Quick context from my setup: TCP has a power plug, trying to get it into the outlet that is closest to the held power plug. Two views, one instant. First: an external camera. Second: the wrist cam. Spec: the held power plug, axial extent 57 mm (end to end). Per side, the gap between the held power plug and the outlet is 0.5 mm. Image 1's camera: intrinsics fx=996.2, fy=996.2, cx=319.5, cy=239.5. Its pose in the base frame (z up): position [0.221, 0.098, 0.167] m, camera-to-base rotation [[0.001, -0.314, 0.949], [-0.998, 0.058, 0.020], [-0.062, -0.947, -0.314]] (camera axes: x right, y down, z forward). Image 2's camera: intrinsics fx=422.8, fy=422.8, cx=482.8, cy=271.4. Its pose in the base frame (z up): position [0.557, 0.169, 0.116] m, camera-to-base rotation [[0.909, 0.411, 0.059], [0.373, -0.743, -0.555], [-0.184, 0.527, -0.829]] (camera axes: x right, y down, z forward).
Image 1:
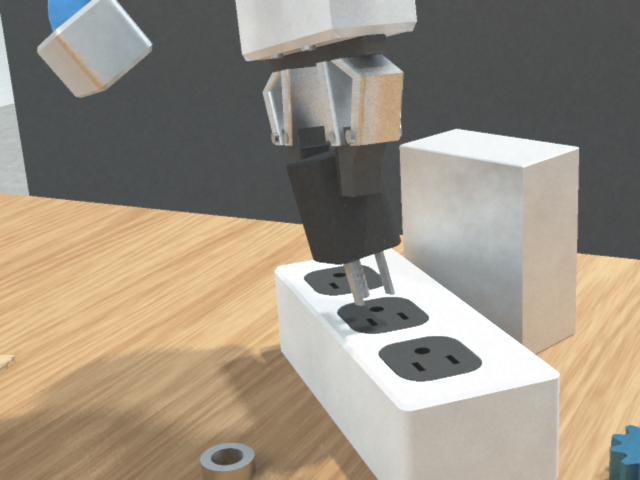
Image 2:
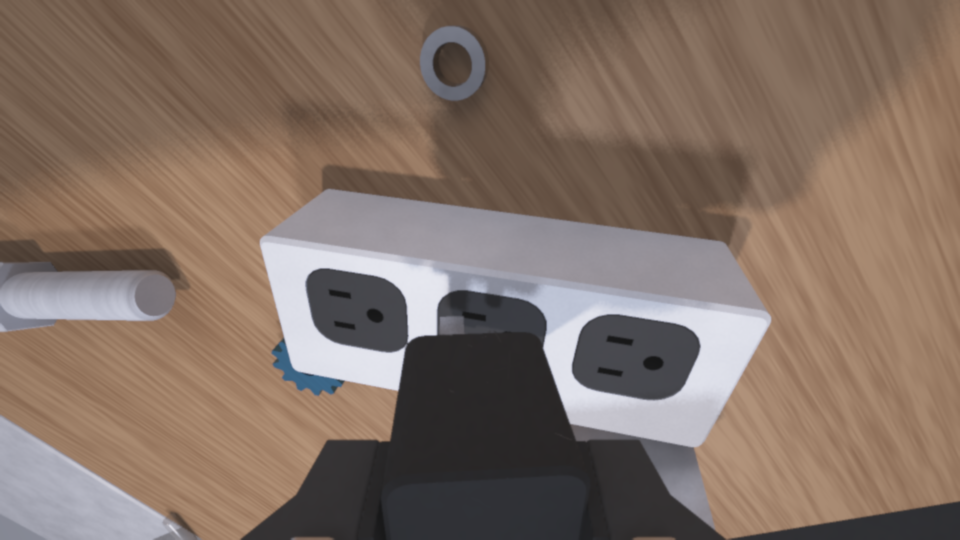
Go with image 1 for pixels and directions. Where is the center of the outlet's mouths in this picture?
(382, 314)

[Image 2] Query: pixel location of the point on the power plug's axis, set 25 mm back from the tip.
(475, 398)

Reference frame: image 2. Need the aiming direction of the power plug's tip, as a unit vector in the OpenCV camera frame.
[-0.07, -0.42, 0.91]

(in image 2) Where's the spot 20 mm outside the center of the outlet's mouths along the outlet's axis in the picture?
(476, 384)

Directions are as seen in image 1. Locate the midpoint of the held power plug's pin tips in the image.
(370, 298)

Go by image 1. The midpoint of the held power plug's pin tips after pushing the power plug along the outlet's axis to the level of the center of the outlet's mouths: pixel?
(371, 321)

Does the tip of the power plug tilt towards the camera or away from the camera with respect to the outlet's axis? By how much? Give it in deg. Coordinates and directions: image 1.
10 degrees towards

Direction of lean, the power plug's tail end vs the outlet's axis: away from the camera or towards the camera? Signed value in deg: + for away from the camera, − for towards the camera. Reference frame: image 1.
10

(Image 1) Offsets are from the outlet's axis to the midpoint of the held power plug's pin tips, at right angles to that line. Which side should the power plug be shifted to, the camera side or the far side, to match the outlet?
The far side, 6.2 mm.

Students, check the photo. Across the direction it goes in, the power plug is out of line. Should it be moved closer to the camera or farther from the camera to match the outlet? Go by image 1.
Farther

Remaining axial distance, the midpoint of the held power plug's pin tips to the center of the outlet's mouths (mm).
9.2 mm

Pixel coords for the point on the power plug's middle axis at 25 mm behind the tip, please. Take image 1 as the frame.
(351, 235)

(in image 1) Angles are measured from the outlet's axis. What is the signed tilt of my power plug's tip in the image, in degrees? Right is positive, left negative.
13°

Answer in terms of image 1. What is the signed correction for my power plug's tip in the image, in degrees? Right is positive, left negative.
-13°

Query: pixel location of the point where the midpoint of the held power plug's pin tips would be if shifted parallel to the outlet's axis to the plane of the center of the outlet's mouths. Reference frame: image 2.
(476, 317)

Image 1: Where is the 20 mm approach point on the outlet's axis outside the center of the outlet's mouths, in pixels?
(380, 265)

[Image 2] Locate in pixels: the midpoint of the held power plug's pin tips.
(470, 337)

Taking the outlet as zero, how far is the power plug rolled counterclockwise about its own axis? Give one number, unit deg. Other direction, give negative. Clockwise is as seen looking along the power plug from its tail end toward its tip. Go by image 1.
3

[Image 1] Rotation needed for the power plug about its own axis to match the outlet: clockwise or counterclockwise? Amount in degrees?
3 degrees clockwise

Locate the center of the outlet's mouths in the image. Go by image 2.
(489, 335)

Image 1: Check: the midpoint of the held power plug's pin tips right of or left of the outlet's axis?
Left

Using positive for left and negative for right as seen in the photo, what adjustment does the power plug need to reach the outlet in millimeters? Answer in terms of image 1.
-4.3 mm

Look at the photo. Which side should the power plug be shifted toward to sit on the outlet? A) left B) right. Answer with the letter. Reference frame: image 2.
B

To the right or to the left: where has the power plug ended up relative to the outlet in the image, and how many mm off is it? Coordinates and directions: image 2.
To the left, 5.2 mm
